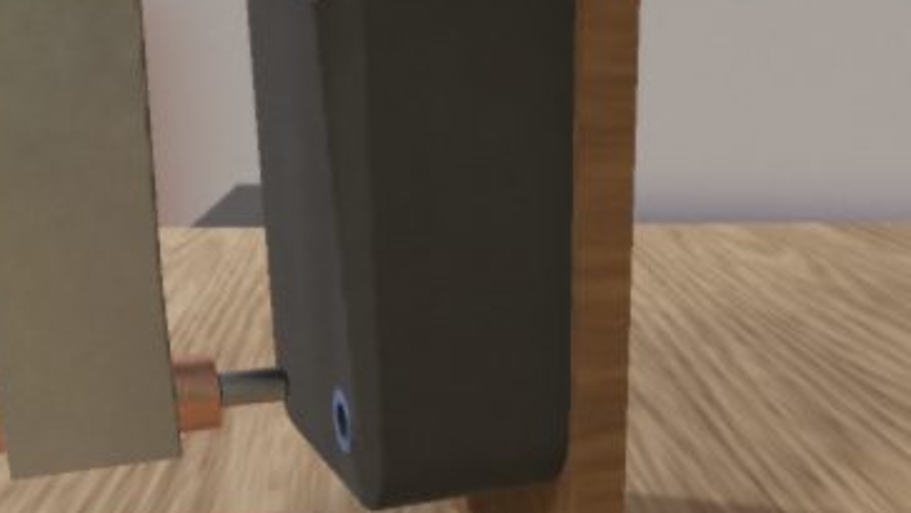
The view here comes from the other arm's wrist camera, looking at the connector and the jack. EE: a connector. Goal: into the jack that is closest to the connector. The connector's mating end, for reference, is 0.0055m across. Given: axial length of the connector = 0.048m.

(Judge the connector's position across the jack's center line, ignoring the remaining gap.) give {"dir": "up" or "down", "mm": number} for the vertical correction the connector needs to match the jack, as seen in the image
{"dir": "down", "mm": 6.8}

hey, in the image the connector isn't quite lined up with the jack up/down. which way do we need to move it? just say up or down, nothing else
down

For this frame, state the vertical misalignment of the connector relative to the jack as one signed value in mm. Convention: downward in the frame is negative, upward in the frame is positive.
+6.8 mm
